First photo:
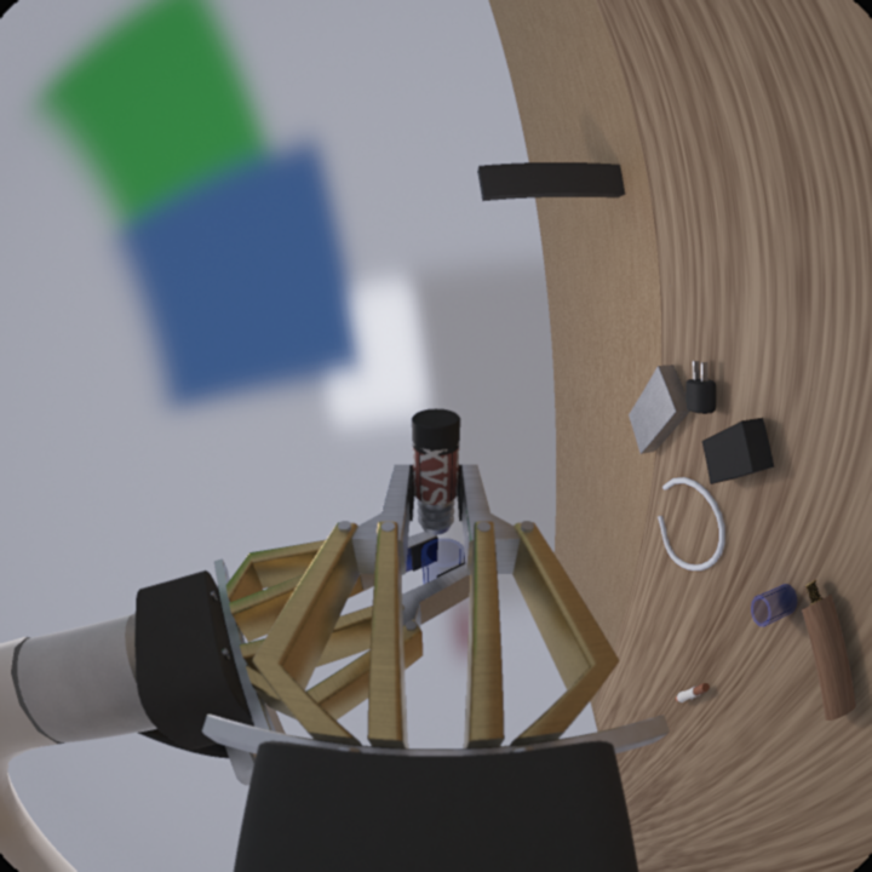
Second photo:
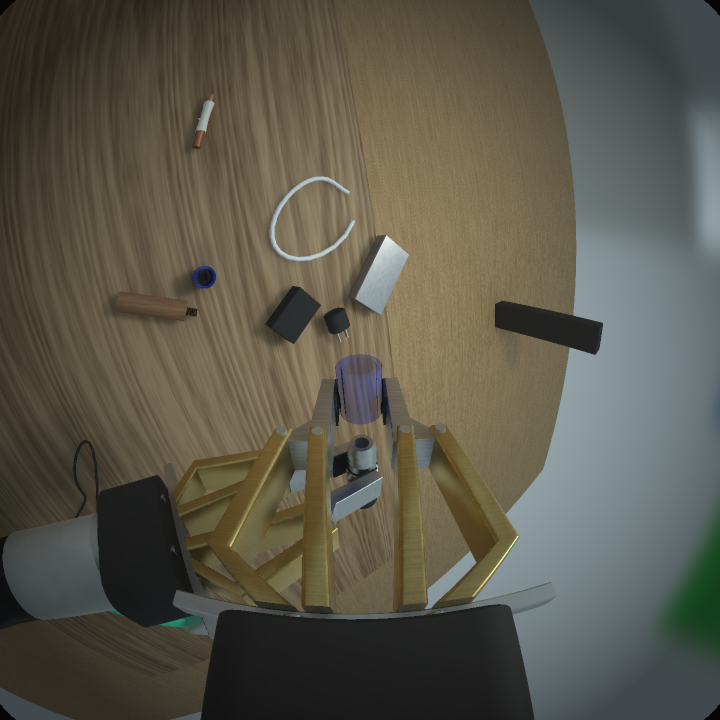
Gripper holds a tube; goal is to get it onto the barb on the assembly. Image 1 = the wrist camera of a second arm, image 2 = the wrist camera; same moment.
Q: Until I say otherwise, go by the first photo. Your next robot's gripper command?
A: Shift the tube 3.9 mm left and 2.8 mm towards the camera. Then push it straight on.
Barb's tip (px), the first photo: (435, 525)
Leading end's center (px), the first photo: (443, 551)
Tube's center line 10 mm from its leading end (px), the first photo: (443, 565)
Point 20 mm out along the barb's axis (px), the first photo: (435, 555)
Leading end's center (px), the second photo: (361, 410)
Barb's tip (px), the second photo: (361, 442)
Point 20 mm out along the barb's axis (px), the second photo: (361, 416)
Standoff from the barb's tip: 19.9 mm
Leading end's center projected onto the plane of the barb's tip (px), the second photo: (361, 436)
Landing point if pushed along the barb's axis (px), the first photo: (444, 522)
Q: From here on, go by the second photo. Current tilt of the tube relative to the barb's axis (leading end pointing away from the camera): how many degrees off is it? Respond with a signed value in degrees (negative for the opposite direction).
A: 0
